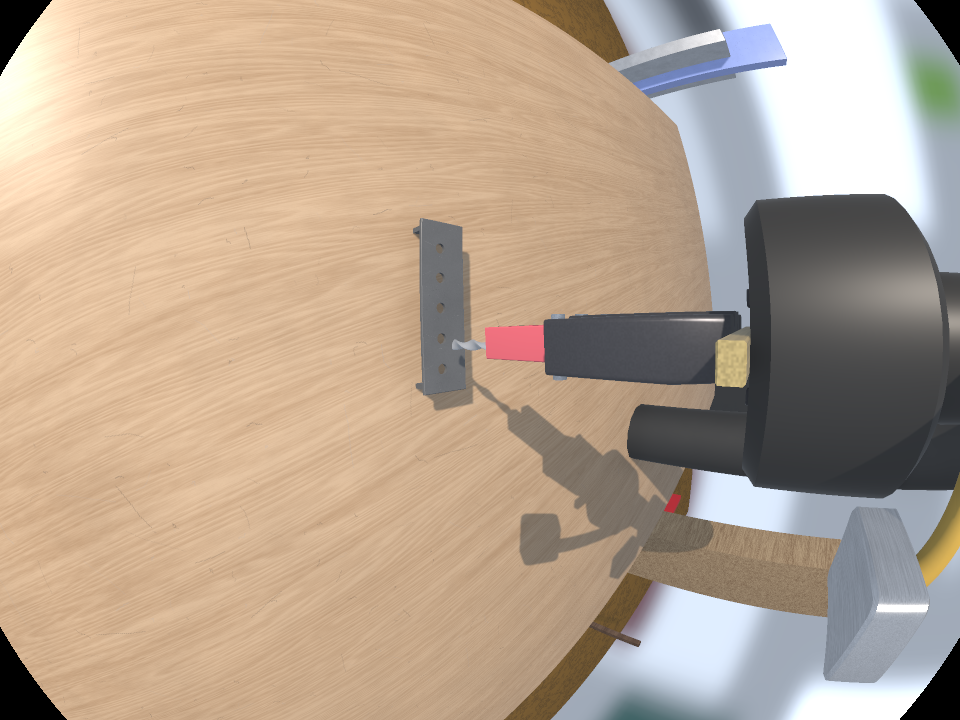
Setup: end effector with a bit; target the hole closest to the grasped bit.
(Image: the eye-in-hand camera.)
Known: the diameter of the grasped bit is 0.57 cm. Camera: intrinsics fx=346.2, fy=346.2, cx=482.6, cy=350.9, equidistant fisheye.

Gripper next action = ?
Move the bit 3.3 mm up in the image and 0.8 mm towards the camera. Then guide it straight in.
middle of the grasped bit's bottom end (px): (453, 344)
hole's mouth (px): (441, 338)
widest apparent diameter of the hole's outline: 11 px
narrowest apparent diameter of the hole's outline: 9 px
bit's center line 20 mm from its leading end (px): (478, 344)
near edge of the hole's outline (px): (437, 338)
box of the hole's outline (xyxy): [437, 333, 446, 344]
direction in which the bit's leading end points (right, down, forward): [-0.69, -0.02, 0.73]
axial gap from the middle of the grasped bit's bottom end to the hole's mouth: 10.0 mm
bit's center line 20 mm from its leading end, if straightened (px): (478, 344)
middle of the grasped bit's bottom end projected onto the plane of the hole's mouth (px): (442, 344)
